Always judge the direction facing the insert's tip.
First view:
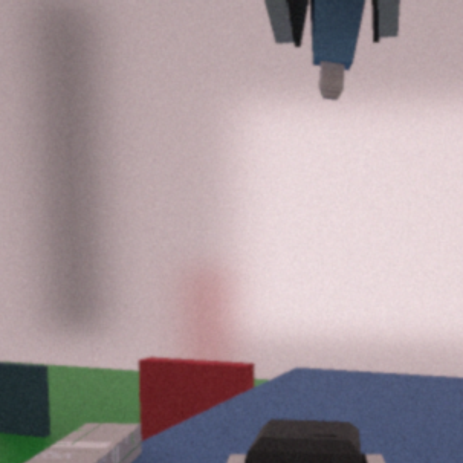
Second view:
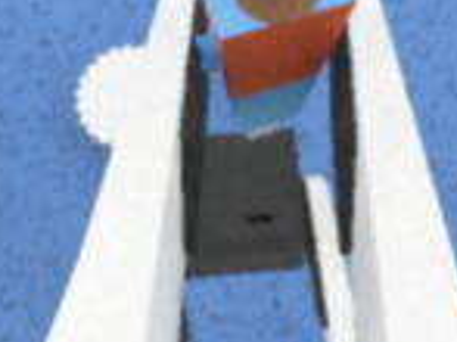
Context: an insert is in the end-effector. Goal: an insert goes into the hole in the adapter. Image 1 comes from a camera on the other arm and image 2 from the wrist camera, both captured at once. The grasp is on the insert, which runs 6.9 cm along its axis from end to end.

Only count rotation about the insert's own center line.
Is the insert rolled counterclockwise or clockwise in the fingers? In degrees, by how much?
clockwise, 20 deg
